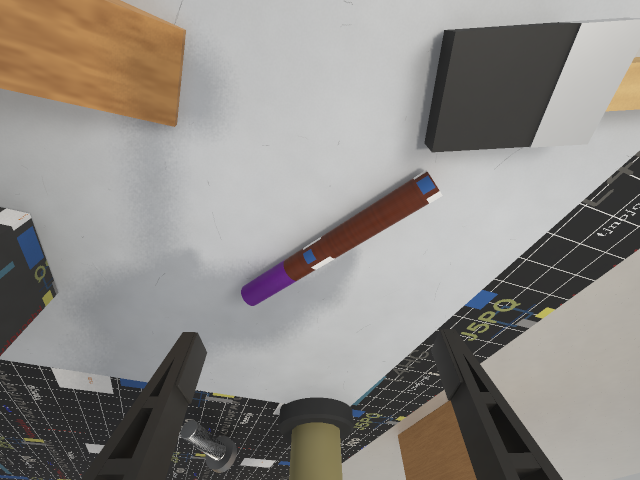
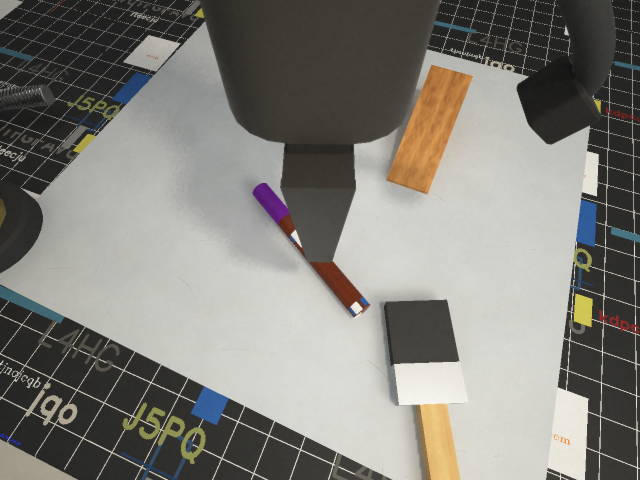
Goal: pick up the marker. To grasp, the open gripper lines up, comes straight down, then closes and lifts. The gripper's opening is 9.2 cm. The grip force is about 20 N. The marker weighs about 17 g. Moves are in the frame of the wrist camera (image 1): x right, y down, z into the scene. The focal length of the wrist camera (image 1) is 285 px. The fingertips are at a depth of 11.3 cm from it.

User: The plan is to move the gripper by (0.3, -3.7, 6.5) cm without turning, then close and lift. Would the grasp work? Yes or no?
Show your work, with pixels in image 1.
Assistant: Open fingertips: (251, 246) and (398, 244)
Their height above the table: 0.5 cm
Way in: clear.
The fingers overlap it by 1.1 cm from their tips.
Width at the pads: 3.5 cm
Once gripped, the pads press on it head-on.
Weight: about 17 g
Center of mass: (327, 248), 0.1 cm horizontally from the middle of where it's gripped
The pads can hold that.
Answer: Yes

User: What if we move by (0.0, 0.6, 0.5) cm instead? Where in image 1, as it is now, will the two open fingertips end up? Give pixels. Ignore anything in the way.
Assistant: (208, 352) and (429, 350)

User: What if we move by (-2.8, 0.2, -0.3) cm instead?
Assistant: (125, 351) and (364, 349)

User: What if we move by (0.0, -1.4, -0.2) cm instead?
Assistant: (200, 309) and (437, 306)

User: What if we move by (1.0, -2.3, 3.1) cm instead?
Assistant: (248, 275) and (429, 273)
